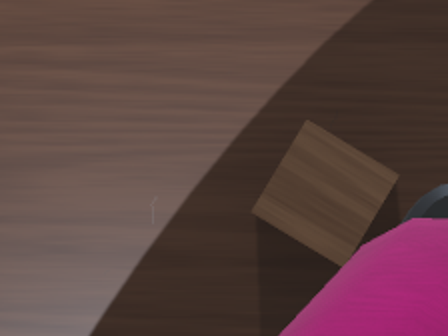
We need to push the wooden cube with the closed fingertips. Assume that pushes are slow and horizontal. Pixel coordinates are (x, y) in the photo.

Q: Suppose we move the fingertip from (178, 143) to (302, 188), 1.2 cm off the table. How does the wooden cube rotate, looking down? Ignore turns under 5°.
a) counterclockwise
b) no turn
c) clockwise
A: b
